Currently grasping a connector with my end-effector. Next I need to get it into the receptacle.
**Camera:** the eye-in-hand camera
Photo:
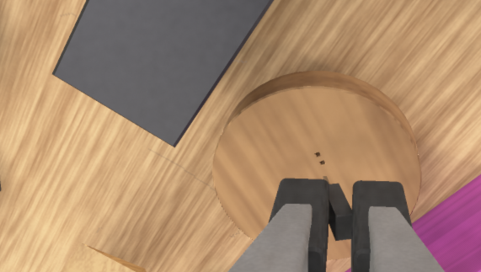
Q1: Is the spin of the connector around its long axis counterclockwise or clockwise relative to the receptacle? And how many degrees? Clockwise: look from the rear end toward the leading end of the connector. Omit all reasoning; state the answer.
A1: 26° clockwise
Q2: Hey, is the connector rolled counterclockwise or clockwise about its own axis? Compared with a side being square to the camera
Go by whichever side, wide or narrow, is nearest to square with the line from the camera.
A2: clockwise
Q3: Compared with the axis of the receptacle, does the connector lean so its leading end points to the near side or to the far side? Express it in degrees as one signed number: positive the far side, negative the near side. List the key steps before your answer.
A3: Leading end at [324, 182]
10 mm back along its center line: [334, 204]
If it were straight, that would be at [322, 208]
The difference has a component of 4.3 px to the near side
At about 3.78 px/mm, that's 4.3 / 3.78 = 1.1 mm
Its rear end leans asin(1.1 / 10) = 6° that way, so its leading end points to the far side
Answer: +6
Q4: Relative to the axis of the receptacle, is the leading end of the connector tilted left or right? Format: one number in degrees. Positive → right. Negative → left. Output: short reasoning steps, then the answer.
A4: Leading end at [324, 182]
10 mm back along its center line: [334, 204]
If it were straight, that would be at [322, 208]
The difference has a component of 11.2 px right
At about 4.71 px/mm, that's 11.2 / 4.71 = 2.4 mm
Its rear end leans asin(2.4 / 10) = 14° that way, so its leading end points left
Answer: -14
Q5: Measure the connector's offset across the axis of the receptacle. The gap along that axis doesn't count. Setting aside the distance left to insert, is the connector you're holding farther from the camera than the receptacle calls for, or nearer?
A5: Farther
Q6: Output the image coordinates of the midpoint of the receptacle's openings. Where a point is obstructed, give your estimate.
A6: [320, 158]
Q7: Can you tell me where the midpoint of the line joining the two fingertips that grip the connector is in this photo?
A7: [340, 210]
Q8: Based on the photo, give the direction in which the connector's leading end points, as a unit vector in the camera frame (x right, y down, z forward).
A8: [-0.18, -0.44, 0.88]
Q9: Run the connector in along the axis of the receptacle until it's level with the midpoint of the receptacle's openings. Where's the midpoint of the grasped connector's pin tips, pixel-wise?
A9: [325, 167]
